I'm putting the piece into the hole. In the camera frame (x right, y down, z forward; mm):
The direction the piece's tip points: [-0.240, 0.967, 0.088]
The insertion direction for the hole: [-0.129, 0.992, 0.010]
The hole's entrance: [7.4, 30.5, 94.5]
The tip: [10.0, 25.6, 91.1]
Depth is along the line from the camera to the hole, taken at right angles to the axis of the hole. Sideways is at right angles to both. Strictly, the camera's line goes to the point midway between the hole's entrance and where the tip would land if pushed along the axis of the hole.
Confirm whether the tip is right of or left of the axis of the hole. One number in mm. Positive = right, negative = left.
+2
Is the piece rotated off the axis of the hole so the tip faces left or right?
Left
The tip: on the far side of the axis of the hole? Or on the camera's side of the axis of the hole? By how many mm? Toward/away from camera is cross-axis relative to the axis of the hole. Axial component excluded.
Camera's side, 3 mm
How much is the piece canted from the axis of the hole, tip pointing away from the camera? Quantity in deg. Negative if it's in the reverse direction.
+4
